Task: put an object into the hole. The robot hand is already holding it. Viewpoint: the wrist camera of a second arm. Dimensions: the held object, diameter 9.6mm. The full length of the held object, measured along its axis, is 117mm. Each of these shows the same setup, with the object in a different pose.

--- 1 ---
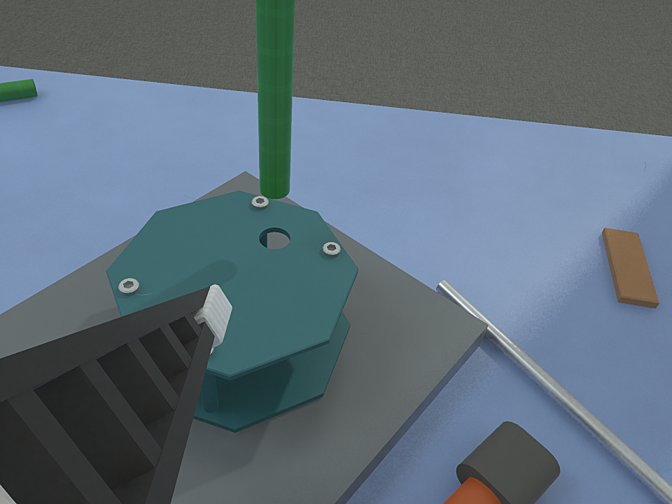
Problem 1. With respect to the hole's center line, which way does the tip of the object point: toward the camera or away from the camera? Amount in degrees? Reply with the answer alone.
0 degrees
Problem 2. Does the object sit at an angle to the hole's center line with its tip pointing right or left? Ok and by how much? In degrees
0 degrees
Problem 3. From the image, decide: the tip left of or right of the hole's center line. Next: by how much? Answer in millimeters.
0 mm
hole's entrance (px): (274, 238)
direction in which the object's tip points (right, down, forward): [-0.07, 0.70, 0.71]

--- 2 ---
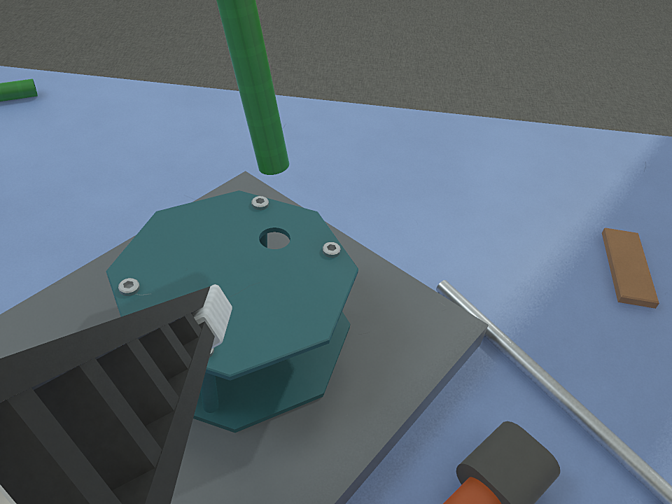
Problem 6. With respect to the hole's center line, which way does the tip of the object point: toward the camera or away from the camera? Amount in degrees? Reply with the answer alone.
4 degrees toward
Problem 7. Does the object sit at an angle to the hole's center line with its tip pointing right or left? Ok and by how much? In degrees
11 degrees right
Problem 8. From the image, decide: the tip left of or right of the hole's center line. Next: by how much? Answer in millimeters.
0 mm
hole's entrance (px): (274, 238)
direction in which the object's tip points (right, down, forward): [0.12, 0.74, 0.67]

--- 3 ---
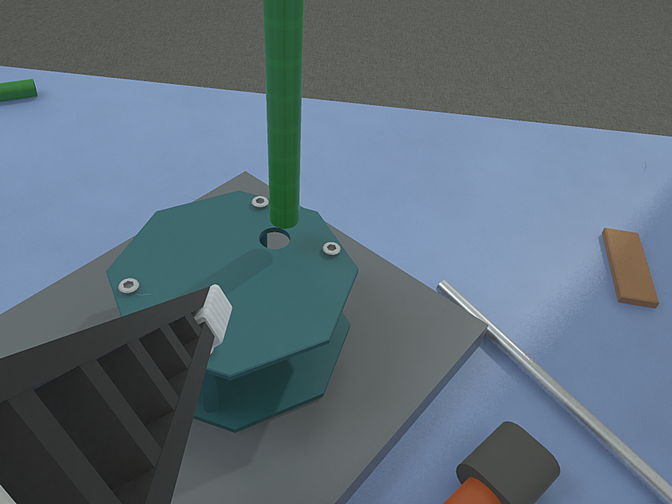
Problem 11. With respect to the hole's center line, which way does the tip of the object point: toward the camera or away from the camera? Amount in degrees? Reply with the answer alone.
3 degrees away
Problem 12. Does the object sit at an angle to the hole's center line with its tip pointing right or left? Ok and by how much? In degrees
1 degree right
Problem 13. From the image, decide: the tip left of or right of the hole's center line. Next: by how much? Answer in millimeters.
3 mm right
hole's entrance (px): (274, 238)
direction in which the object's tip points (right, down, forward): [-0.06, 0.67, 0.74]

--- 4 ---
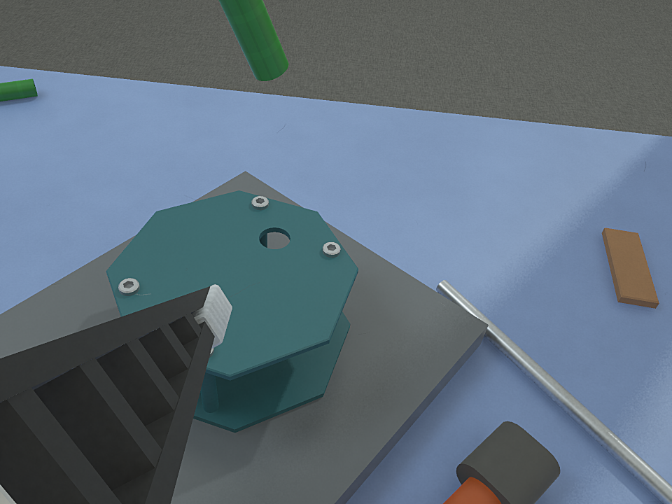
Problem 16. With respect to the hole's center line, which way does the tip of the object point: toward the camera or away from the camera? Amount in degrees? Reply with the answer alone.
5 degrees away
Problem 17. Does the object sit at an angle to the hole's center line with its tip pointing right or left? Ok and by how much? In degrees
21 degrees right
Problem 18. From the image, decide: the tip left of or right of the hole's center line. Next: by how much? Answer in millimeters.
1 mm left
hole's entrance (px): (274, 238)
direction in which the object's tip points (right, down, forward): [0.28, 0.59, 0.75]

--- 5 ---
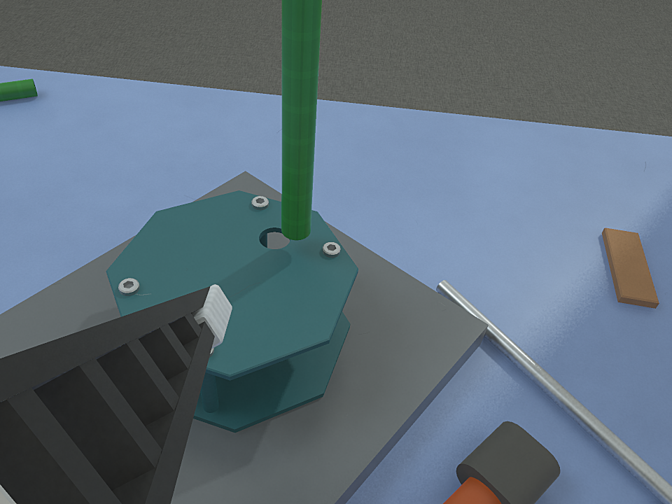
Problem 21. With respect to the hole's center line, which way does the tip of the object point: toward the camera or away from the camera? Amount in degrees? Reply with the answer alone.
0 degrees
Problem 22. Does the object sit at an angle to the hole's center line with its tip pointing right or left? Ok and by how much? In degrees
1 degree right
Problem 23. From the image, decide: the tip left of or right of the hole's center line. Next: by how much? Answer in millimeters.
7 mm right
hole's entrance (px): (274, 238)
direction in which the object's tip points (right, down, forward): [-0.07, 0.70, 0.71]
